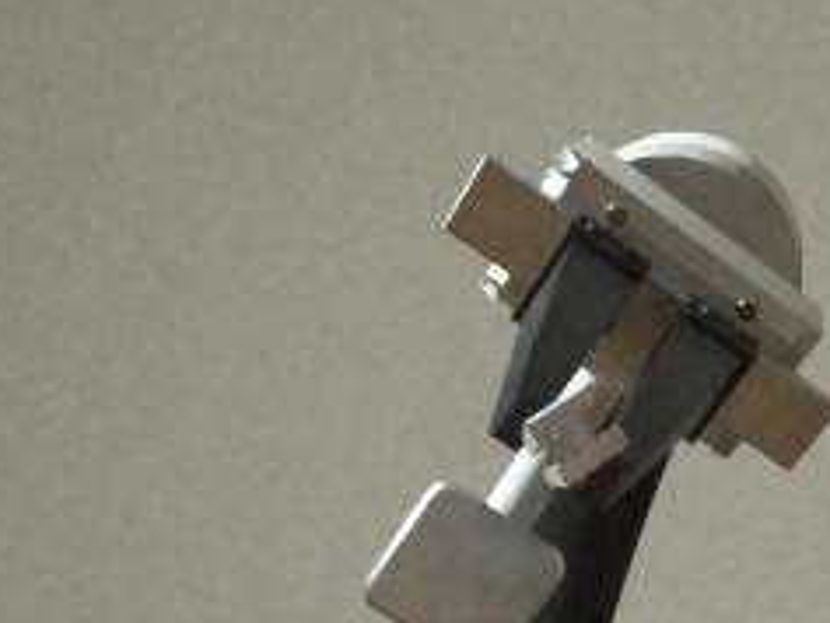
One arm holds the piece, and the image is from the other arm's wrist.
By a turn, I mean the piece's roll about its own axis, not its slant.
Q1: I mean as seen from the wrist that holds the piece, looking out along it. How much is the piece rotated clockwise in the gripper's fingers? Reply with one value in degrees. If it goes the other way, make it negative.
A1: -21.2
